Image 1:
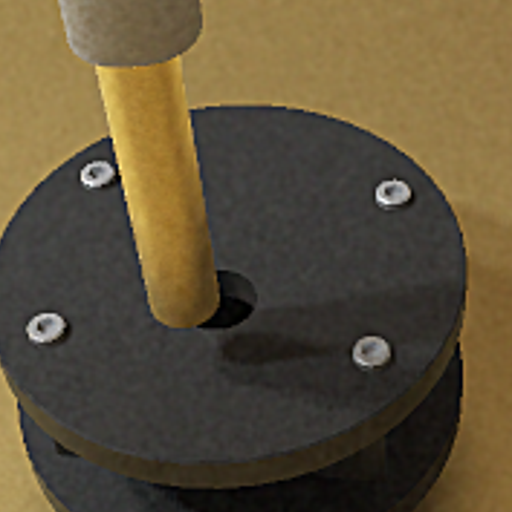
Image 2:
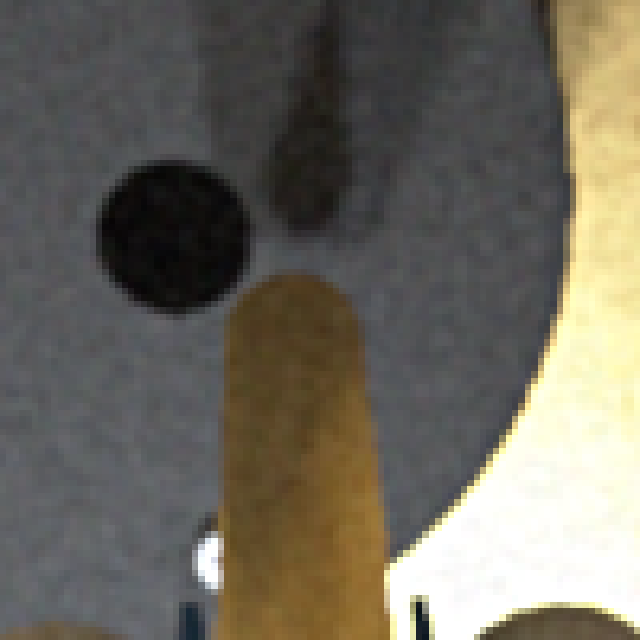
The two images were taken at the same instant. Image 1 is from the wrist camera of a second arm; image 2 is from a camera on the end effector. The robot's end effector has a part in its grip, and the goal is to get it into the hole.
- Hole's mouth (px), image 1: [217, 299]
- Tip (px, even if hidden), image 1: [185, 304]
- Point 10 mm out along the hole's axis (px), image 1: [211, 254]
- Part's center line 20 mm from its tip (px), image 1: [167, 213]
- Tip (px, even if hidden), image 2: [293, 333]
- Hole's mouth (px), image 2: [173, 238]
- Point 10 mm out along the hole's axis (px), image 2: [159, 279]
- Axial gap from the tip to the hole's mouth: 10.2 mm
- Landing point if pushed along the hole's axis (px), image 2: [301, 289]
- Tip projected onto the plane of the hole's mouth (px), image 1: [193, 350]
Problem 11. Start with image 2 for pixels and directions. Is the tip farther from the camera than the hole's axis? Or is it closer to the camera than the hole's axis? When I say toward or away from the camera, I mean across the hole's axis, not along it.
Farther
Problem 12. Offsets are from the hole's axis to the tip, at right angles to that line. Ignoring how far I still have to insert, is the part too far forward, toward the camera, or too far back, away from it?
It's too far back.
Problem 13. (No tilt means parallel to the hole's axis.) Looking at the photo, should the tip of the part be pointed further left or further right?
It should be pointed further right.
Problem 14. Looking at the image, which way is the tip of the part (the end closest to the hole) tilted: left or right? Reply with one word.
left
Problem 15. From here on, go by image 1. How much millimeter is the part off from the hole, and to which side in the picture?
4.6 mm to the left
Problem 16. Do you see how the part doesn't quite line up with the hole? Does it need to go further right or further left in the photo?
It needs to go further right.
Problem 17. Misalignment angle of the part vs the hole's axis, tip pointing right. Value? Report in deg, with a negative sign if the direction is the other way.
1.1
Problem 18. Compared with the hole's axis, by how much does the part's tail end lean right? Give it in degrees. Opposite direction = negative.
-1.1
